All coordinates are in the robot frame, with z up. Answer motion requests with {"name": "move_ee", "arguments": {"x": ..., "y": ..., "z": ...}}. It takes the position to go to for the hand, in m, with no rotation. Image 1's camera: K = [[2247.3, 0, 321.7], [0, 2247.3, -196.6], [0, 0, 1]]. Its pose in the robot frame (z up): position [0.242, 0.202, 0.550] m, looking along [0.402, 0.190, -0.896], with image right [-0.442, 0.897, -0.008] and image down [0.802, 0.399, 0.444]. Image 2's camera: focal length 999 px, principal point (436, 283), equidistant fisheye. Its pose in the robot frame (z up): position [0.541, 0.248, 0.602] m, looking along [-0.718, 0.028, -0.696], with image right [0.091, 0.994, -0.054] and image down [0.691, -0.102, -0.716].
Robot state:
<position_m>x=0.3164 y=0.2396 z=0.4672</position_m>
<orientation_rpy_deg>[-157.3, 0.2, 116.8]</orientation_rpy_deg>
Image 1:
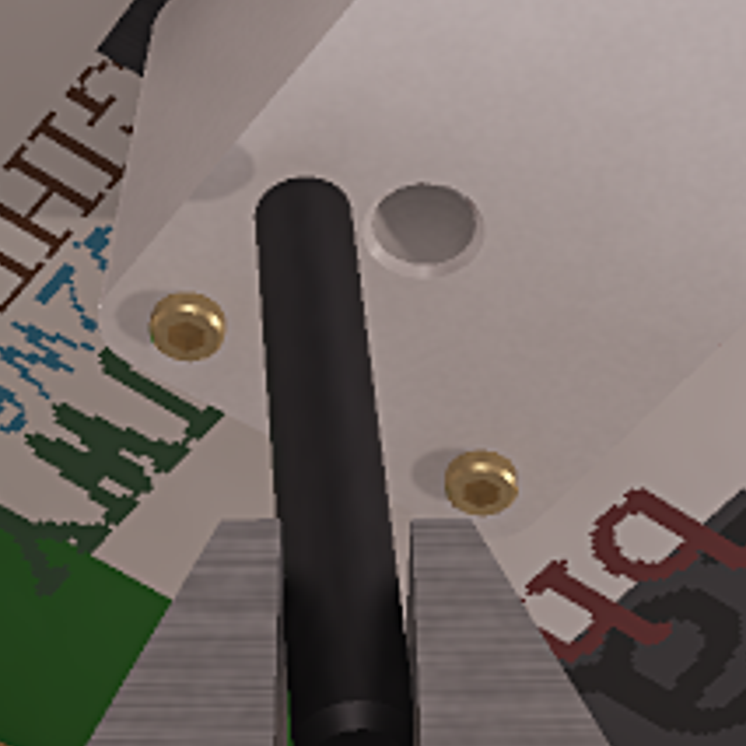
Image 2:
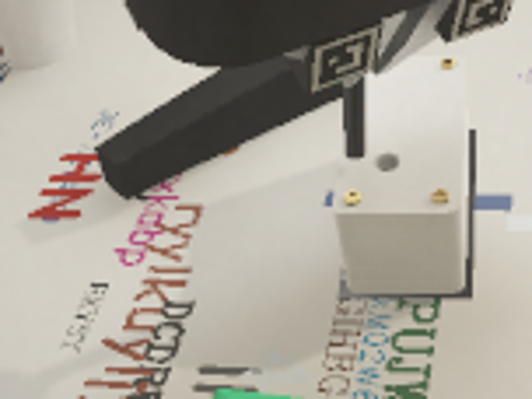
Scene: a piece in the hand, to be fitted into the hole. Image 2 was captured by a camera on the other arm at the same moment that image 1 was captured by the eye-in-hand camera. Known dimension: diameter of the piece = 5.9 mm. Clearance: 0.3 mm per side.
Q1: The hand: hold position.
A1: {"name": "move_ee", "arguments": {"x": 0.3164, "y": 0.2396, "z": 0.4672}}

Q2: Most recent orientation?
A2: [-157.3, 0.2, 116.8]
